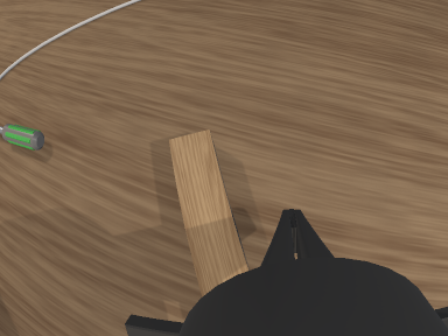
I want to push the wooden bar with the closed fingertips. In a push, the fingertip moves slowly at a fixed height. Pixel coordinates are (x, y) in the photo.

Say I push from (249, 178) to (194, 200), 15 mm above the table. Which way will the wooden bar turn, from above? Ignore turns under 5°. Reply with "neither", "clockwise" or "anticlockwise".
anticlockwise
